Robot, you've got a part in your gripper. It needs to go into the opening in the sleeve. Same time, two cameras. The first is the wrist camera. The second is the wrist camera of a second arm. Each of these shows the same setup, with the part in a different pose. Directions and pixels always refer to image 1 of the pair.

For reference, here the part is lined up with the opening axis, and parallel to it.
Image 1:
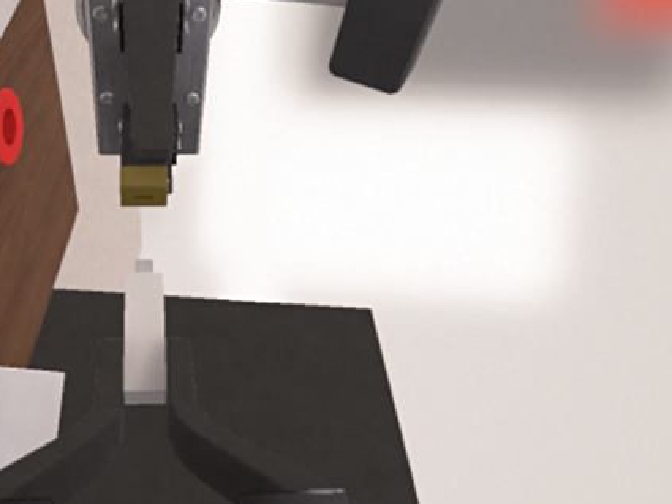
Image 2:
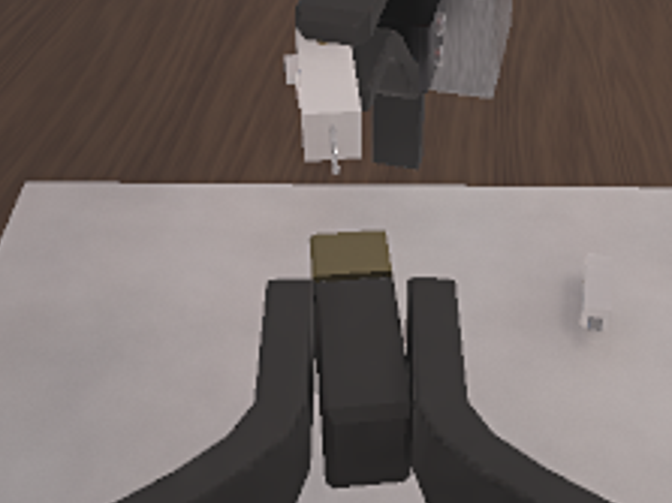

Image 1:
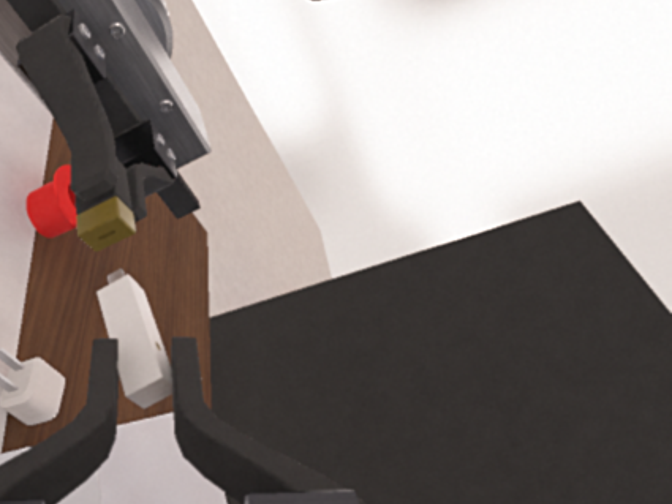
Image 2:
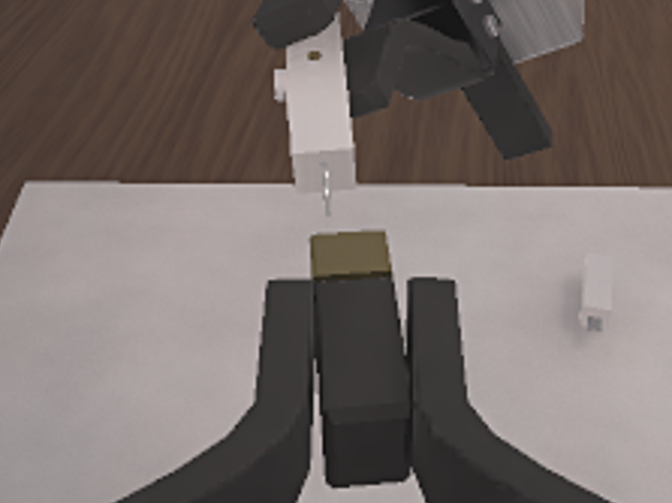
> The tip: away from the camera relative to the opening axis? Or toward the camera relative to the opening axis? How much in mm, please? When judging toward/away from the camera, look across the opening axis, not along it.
Away, 1.6 mm
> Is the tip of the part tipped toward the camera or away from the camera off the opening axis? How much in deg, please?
Away, 4.7°
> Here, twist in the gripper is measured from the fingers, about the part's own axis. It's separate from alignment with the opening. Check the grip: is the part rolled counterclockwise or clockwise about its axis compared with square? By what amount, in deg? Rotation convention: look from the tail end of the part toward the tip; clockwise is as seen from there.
Counterclockwise, 27.0°
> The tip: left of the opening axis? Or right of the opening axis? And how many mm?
Right, 0.9 mm
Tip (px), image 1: (114, 272)
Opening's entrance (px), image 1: (107, 235)

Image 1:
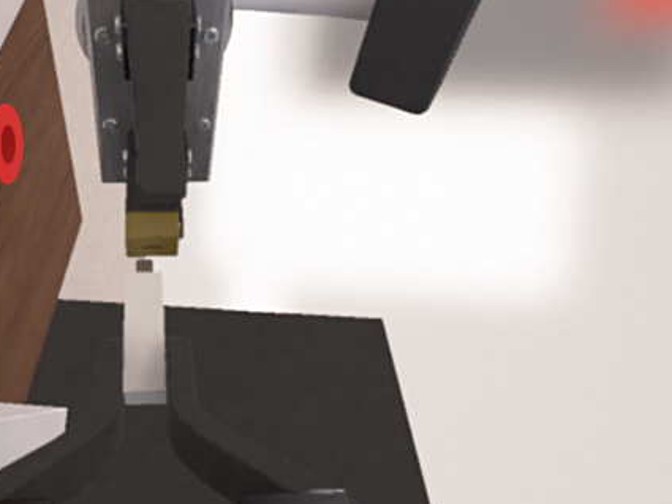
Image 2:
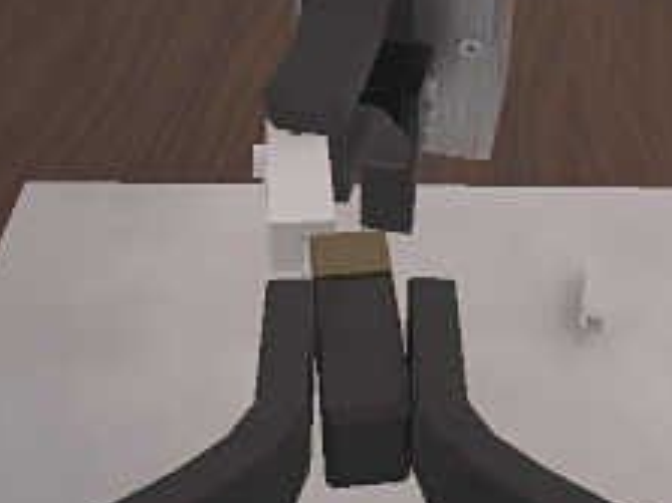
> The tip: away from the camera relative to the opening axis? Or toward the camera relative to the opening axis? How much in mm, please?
Away, 5.4 mm
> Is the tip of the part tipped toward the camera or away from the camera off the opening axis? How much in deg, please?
0.0°
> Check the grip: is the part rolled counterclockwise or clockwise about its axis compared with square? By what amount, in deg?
Counterclockwise, 2.1°
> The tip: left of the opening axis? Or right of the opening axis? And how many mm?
Left, 2.0 mm
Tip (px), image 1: (144, 260)
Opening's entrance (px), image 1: (152, 247)

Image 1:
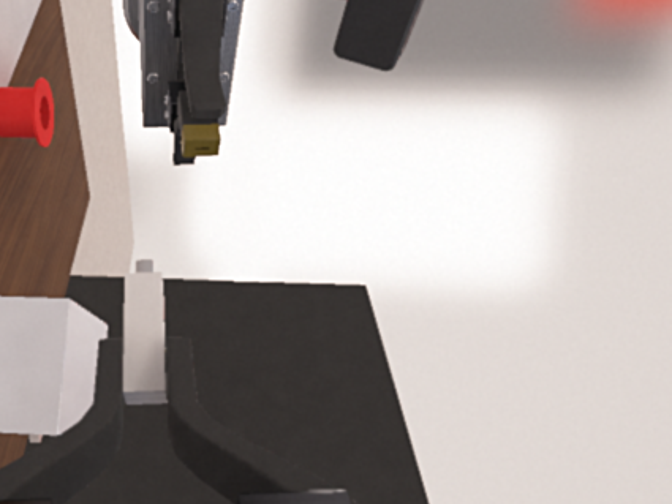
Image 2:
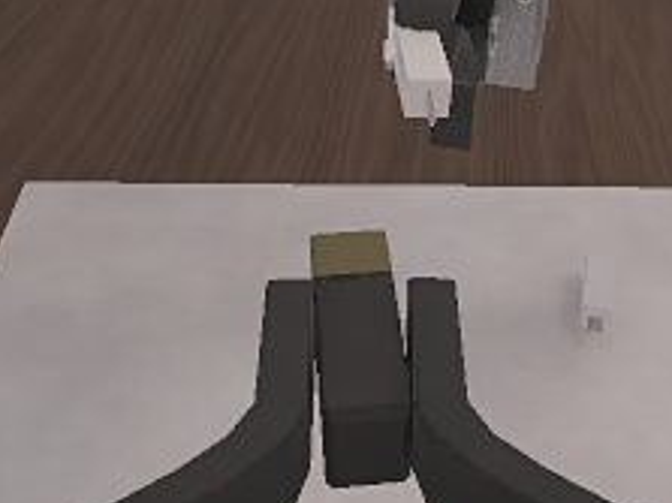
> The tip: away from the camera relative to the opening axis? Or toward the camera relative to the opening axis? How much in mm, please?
Toward, 23.5 mm
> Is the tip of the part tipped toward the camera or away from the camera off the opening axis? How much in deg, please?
Away, 0.3°
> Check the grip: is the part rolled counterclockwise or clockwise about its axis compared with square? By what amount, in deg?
Counterclockwise, 3.3°
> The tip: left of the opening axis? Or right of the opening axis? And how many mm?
Left, 20.3 mm
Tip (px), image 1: (144, 260)
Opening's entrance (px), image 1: (202, 148)

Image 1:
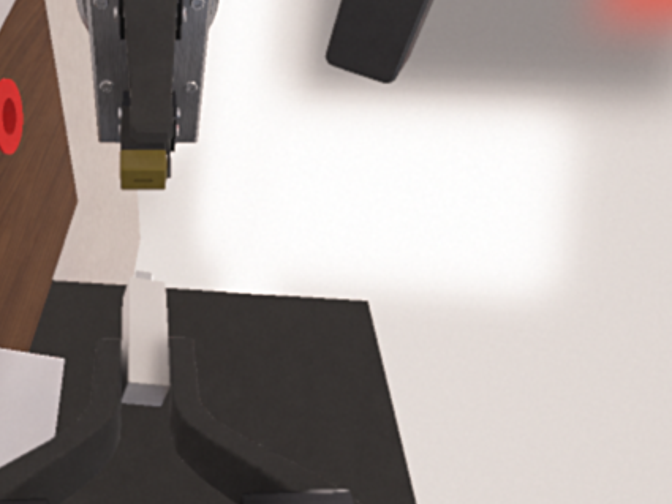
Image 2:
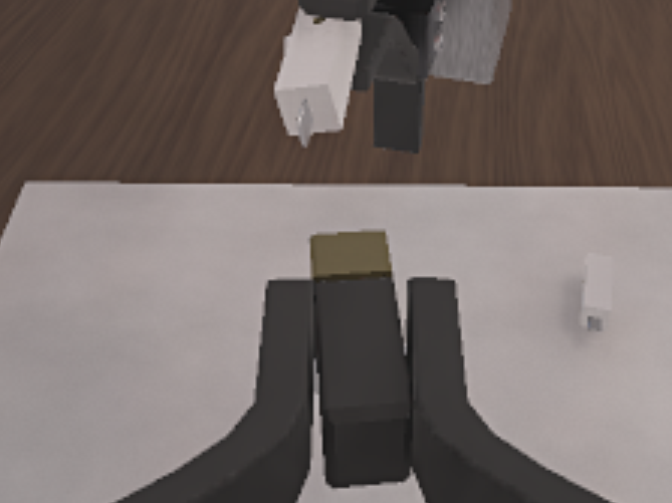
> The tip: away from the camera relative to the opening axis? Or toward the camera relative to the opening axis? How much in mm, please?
Away, 4.6 mm
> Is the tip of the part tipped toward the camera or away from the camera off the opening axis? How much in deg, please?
Away, 12.0°
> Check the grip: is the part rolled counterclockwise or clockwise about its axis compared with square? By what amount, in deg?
Clockwise, 13.2°
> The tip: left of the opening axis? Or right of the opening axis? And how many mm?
Left, 0.1 mm
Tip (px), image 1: (143, 272)
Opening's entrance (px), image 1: (143, 180)
